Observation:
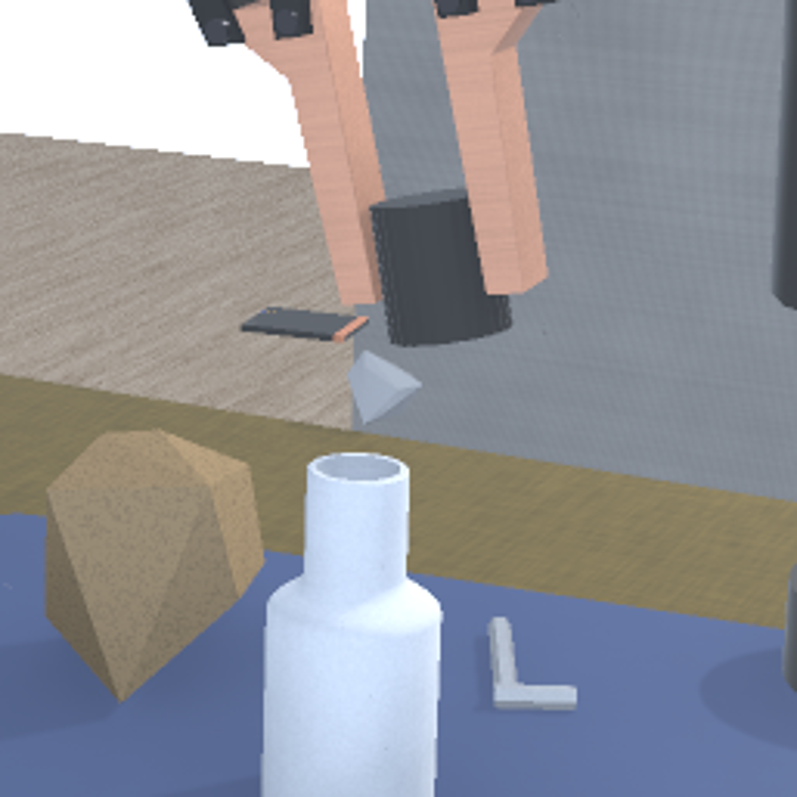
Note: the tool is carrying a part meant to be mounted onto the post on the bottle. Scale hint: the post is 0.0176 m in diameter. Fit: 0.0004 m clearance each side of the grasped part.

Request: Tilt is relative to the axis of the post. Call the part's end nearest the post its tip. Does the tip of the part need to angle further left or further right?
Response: Further left

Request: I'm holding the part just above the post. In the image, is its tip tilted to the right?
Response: Yes

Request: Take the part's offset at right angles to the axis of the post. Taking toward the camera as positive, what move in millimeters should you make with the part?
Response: 33.1 mm

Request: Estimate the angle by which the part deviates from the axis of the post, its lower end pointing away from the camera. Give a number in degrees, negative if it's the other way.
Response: -6.0

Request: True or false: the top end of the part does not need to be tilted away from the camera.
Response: True
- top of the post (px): (358, 467)
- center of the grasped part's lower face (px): (451, 333)
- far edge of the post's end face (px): (359, 452)
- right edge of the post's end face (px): (410, 469)
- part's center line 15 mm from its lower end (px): (439, 252)
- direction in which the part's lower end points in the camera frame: [0.15, 0.98, 0.11]
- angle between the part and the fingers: 5.0°
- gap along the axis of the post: 15.5 mm
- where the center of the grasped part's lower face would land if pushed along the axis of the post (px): (447, 416)
